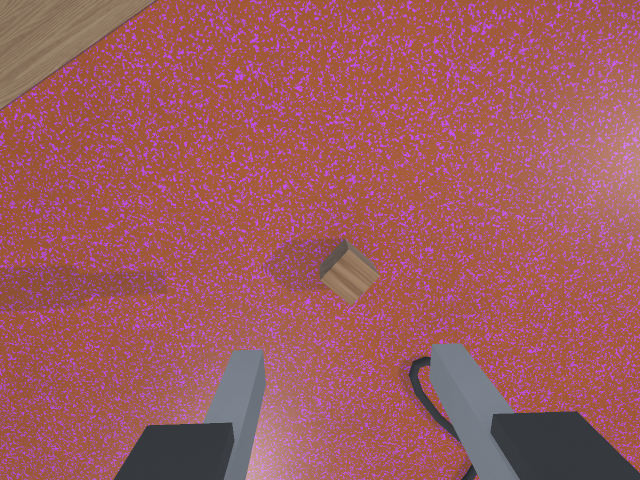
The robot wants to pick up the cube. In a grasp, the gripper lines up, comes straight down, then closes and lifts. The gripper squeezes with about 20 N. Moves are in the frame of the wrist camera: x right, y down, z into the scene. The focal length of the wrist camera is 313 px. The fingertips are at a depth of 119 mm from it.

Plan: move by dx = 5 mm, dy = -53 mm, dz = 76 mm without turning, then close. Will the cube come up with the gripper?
No.

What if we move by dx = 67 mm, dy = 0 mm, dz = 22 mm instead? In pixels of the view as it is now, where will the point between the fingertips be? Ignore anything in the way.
(492, 344)

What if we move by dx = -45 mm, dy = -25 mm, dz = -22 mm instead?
(208, 311)
